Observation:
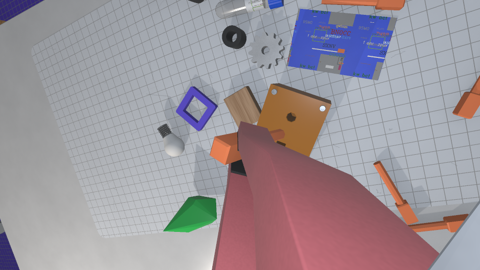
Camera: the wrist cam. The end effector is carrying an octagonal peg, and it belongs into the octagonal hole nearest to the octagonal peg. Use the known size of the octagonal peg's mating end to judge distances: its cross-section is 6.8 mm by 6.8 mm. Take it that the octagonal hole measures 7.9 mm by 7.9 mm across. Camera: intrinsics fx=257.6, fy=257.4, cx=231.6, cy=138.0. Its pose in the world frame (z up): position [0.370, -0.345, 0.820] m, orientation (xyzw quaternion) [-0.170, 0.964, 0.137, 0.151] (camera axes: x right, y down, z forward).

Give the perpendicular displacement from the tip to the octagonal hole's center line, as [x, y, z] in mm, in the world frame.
[1.2, -3.2, 0.0]
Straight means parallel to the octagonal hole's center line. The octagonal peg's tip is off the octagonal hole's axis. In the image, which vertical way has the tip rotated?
Down
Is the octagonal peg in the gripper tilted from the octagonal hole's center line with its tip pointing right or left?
Right
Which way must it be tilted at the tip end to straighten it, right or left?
left
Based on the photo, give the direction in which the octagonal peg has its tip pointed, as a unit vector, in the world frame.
[-0.29, -0.04, -0.96]
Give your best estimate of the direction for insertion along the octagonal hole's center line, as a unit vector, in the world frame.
[0.00, 0.00, -1.00]
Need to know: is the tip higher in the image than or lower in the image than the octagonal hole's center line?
Lower
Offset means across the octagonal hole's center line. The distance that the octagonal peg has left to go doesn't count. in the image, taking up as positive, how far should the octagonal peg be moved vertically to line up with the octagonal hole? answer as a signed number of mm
+3.4 mm
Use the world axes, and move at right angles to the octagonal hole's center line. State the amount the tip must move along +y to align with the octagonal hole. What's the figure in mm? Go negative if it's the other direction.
-3.2
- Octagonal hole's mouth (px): (291, 117)
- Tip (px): (280, 134)
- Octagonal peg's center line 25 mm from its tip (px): (261, 139)
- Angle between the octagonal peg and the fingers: 37°
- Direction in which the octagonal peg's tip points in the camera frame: [0.59, -0.14, 0.79]
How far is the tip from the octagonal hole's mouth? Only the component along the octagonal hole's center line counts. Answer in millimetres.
Hard to tell from nearly end-on: probably 42 to 67 mm. A look from the side would help.
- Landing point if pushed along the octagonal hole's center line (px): (291, 120)
